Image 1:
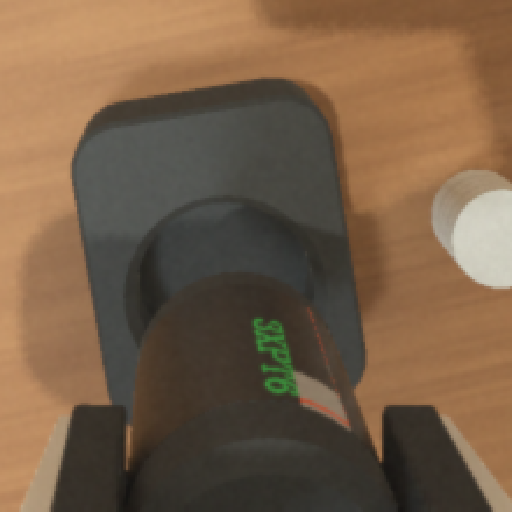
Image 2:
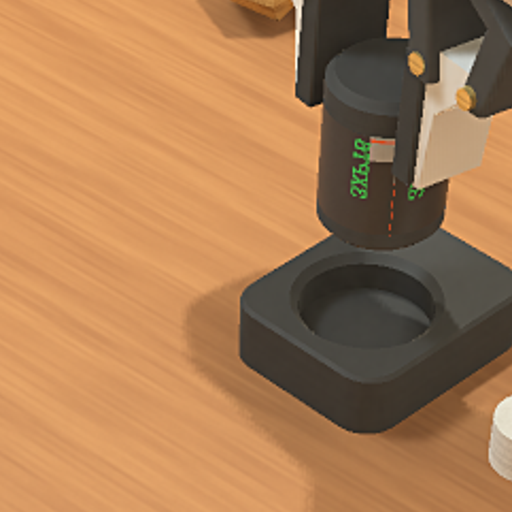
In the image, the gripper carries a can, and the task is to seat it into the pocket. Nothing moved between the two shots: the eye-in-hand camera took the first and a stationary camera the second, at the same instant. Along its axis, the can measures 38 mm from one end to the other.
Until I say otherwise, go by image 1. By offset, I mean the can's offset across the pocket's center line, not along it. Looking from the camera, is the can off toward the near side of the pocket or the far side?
Near side
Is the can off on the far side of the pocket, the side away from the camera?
No
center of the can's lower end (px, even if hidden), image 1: (236, 362)
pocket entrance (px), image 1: (226, 296)
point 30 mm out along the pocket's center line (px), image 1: (241, 410)
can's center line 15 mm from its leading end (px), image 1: (246, 434)
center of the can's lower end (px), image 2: (379, 217)
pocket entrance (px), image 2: (367, 299)
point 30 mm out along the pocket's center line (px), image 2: (376, 189)
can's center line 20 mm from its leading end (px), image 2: (386, 140)
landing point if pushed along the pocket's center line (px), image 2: (372, 296)
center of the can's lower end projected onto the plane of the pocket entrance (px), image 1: (225, 287)
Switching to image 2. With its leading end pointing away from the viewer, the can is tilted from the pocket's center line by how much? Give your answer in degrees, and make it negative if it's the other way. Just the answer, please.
0
